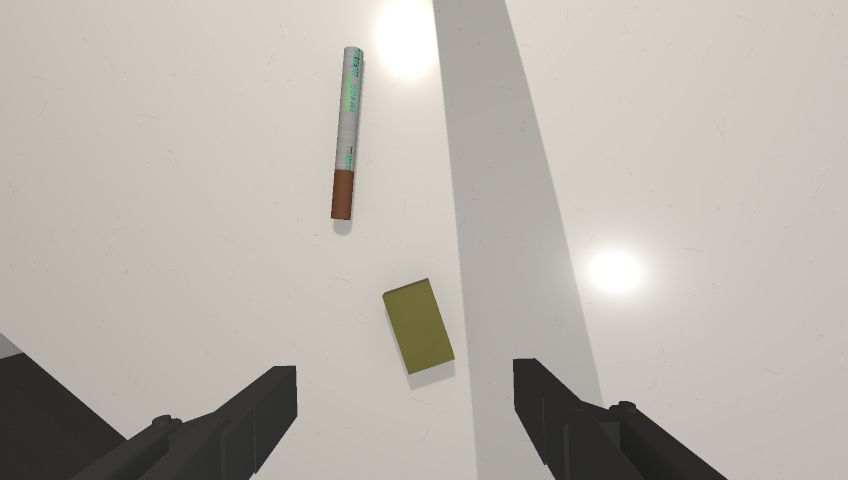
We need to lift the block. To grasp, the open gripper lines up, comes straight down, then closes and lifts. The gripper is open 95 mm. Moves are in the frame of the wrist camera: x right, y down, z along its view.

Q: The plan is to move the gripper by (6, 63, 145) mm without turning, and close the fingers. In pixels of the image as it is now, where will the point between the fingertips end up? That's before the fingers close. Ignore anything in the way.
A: (421, 390)

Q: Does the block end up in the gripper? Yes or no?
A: No
